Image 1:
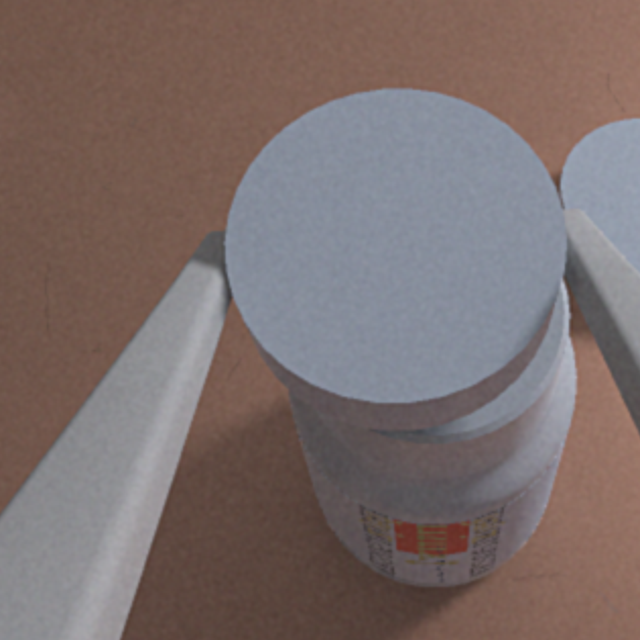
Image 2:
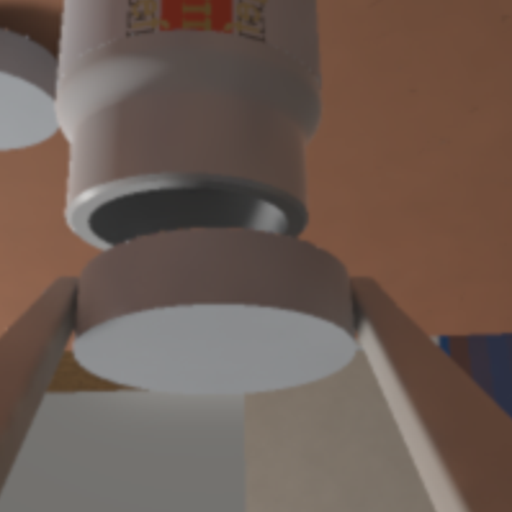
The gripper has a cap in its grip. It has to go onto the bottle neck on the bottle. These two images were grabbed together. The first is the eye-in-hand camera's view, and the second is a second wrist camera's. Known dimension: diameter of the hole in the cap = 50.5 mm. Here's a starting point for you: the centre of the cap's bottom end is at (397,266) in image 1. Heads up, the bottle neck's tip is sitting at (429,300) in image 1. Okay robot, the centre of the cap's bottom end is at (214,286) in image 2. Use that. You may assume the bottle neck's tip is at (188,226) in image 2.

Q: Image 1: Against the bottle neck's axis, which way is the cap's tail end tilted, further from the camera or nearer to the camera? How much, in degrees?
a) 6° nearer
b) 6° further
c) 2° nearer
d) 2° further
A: a
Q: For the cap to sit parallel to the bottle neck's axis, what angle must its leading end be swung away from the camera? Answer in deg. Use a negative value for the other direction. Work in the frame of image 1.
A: -6
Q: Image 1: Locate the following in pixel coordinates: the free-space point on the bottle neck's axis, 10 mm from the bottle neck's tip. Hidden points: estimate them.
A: (429,271)
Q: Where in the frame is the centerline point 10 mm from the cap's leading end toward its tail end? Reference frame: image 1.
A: (395,240)
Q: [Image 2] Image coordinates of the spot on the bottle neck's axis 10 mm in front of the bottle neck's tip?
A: (187,273)
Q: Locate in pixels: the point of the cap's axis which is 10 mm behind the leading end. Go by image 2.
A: (214,334)
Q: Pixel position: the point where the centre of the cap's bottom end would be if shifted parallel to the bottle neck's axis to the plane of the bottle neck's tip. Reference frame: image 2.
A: (214,226)
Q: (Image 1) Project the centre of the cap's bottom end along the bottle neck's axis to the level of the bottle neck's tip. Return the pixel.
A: (399,303)
